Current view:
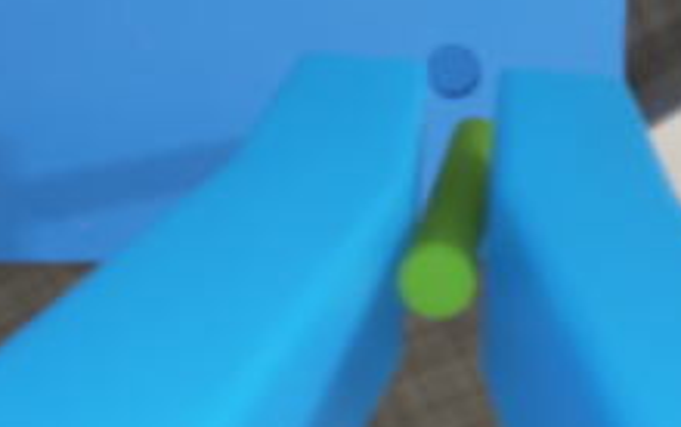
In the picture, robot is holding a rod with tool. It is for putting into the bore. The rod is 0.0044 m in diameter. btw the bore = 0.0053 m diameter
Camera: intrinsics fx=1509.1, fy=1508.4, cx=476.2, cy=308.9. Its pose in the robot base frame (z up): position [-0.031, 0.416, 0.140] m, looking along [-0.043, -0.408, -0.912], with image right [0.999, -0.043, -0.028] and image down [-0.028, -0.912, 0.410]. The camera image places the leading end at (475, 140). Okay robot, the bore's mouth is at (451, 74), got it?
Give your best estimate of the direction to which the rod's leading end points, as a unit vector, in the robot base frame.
[0.01, -0.14, -0.99]
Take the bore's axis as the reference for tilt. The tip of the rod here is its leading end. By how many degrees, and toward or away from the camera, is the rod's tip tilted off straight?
8 degrees, away from the camera.
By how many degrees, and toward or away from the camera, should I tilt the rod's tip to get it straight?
8 degrees, toward the camera.
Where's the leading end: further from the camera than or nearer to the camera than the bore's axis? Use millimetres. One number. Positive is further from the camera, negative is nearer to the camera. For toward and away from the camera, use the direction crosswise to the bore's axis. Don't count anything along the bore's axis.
1.0
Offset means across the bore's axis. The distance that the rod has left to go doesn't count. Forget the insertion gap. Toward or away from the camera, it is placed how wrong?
Too far away from the camera
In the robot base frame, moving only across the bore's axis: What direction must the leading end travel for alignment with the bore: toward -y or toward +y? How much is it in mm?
+y, 1.5 mm
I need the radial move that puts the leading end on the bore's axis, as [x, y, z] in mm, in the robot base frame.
[-2.9, 1.5, 0.0]
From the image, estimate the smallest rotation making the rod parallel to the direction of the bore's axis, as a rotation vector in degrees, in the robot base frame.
[8, 1, 0]
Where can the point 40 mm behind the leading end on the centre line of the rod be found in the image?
(445, 249)
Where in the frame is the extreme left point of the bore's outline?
(424, 70)
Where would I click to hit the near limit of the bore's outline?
(454, 48)
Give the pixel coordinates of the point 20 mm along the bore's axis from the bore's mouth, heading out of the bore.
(441, 135)
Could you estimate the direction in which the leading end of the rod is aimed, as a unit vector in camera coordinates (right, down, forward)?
[0.05, -0.28, 0.96]
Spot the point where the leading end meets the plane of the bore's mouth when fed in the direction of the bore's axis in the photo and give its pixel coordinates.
(480, 87)
